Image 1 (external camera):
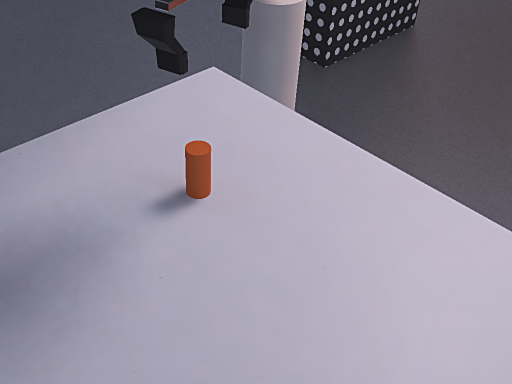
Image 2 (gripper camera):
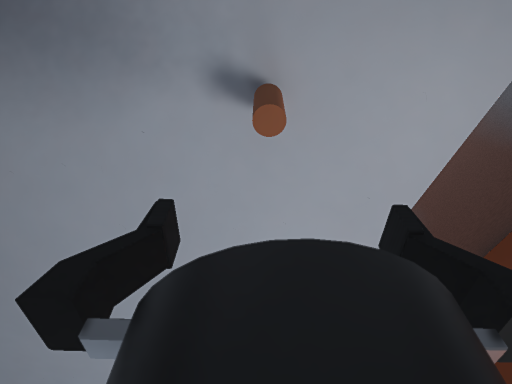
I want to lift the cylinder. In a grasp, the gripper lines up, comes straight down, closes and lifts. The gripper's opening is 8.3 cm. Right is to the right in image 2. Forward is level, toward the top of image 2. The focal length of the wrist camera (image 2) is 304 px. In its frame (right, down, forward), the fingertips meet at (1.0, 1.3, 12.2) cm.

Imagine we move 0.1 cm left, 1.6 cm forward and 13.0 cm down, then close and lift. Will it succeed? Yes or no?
Yes

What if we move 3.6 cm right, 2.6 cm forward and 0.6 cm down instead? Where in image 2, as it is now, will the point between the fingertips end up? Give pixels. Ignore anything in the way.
(381, 159)

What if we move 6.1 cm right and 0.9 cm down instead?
(423, 211)

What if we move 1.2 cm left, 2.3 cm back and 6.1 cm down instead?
(254, 187)

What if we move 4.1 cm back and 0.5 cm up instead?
(277, 298)
